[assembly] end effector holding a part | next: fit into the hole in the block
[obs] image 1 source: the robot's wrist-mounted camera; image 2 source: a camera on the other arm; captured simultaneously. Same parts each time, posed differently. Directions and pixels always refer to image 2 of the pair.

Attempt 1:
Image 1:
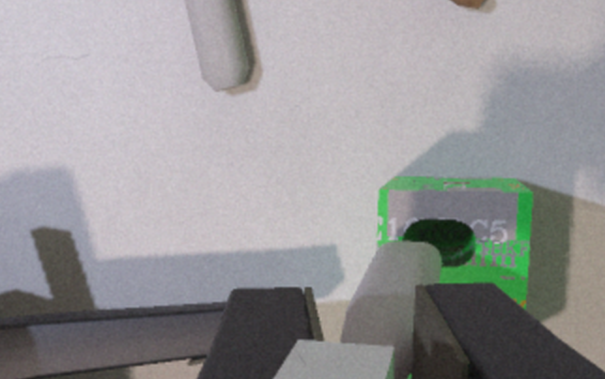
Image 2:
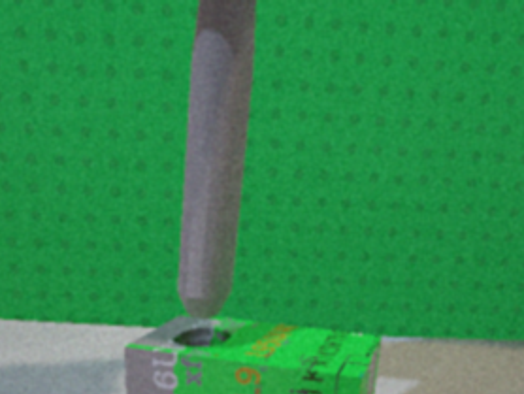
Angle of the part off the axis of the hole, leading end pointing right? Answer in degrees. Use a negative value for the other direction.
-4

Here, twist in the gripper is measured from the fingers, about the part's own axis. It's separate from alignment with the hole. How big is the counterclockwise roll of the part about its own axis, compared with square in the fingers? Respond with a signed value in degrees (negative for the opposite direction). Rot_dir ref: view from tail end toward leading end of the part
0

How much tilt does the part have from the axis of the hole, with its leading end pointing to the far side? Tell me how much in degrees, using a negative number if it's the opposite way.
3

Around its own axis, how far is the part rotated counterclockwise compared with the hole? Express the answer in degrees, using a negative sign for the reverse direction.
0
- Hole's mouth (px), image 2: (202, 337)

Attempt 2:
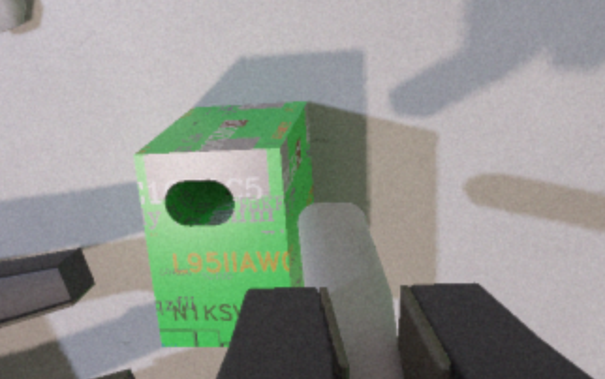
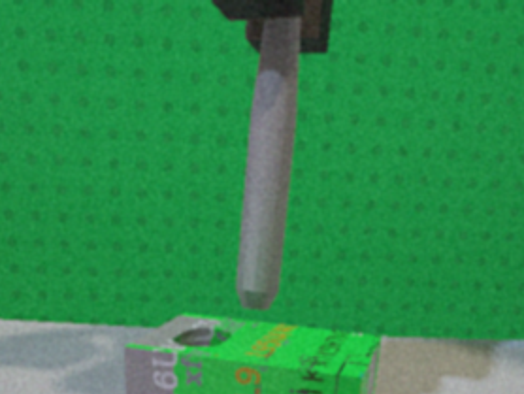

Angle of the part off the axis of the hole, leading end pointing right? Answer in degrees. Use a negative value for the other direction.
-3

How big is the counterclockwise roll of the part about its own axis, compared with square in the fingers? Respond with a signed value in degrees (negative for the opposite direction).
0

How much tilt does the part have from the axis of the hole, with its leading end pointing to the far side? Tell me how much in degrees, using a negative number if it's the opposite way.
-8

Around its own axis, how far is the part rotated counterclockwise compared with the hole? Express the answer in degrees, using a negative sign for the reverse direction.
-4
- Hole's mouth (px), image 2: (202, 337)

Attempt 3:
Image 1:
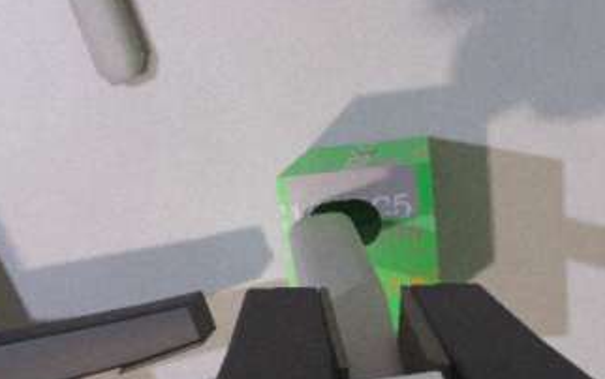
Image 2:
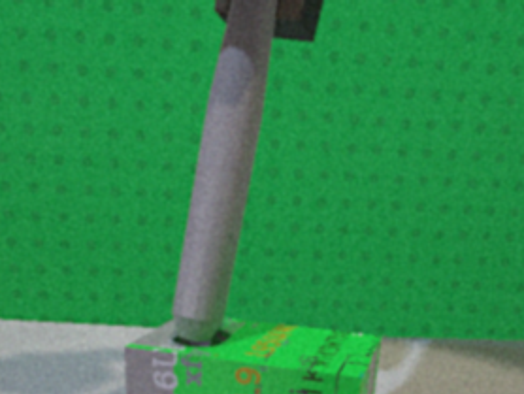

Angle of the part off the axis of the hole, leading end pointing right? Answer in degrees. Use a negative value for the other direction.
-10

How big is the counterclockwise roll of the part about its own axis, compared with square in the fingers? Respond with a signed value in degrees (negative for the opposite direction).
7

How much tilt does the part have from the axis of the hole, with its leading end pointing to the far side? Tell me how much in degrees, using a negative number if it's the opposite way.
-9

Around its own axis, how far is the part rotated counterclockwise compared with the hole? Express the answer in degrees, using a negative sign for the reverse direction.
0
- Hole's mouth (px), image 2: (202, 337)

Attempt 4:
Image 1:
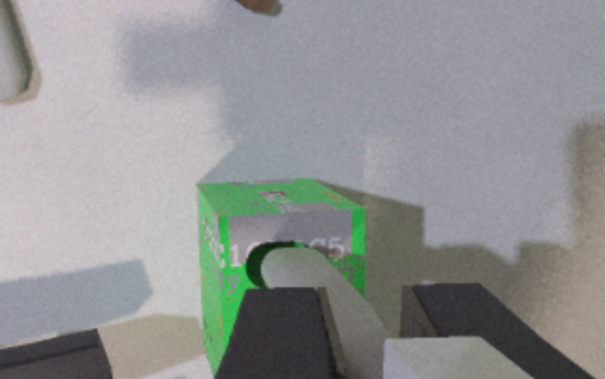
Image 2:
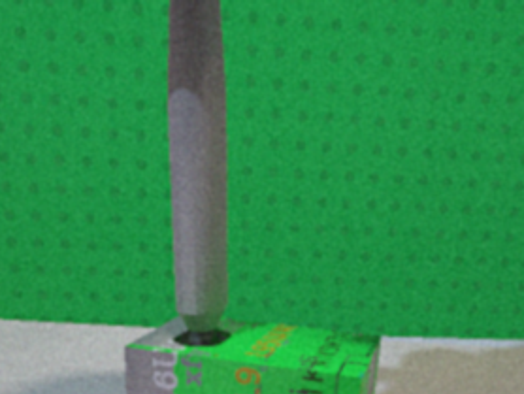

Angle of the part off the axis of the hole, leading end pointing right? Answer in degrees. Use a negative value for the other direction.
2

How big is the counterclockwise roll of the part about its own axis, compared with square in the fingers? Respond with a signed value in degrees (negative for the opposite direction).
-2

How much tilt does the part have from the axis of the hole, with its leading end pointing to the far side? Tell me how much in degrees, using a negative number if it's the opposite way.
2

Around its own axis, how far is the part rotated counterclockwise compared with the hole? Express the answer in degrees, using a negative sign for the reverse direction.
-2
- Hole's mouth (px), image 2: (202, 337)

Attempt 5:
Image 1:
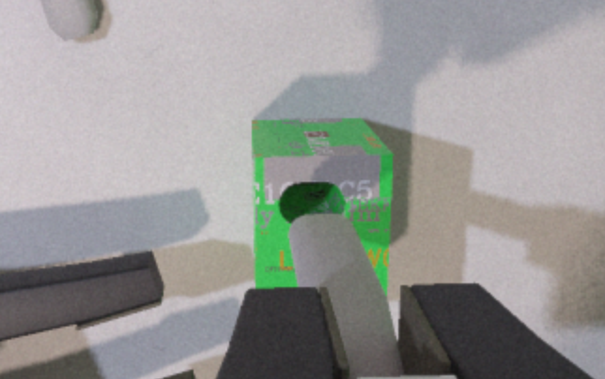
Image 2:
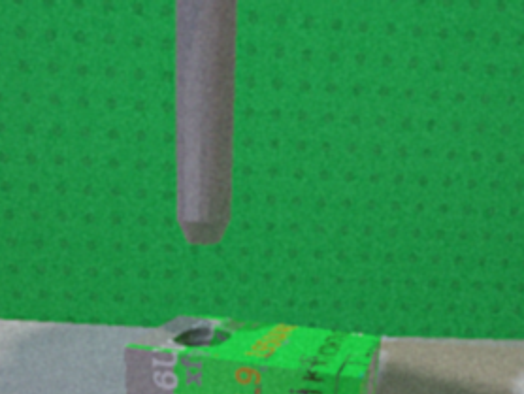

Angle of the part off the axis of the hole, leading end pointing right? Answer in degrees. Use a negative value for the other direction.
0

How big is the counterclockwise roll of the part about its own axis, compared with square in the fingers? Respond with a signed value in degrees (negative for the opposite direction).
0

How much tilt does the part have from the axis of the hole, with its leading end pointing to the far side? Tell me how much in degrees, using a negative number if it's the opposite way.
0

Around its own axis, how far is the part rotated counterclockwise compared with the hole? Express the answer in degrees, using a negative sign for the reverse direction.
0
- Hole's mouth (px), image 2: (202, 337)

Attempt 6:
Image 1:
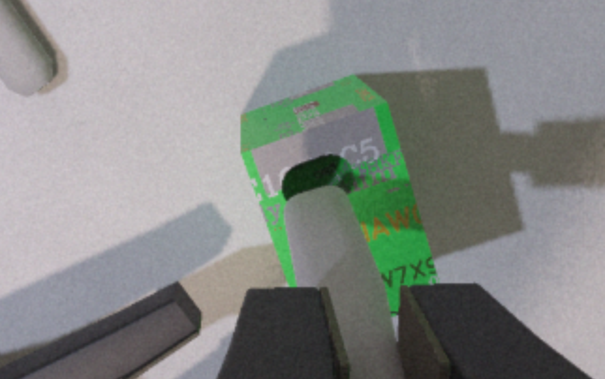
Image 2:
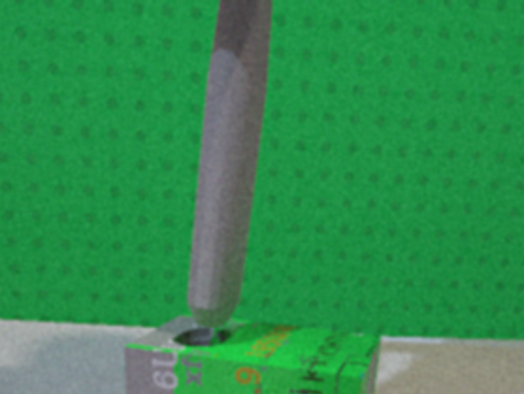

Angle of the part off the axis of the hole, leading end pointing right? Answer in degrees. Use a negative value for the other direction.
-5

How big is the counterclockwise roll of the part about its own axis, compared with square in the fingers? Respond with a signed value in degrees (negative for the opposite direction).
16

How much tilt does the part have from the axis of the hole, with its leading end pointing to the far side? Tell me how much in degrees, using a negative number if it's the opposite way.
3

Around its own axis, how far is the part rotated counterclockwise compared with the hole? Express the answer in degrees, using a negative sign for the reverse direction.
-2
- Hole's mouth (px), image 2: (202, 337)
